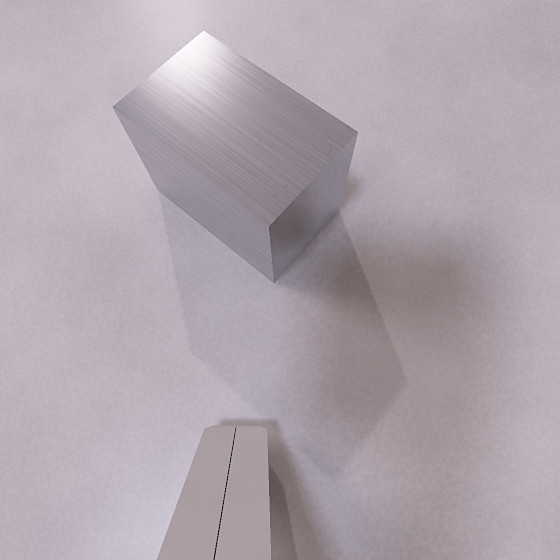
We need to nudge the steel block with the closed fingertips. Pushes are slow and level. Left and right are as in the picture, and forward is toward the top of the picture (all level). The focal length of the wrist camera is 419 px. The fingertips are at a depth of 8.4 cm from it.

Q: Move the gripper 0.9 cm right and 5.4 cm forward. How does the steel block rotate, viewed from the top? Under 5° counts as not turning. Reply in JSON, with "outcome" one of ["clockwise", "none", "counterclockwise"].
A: {"outcome": "counterclockwise"}
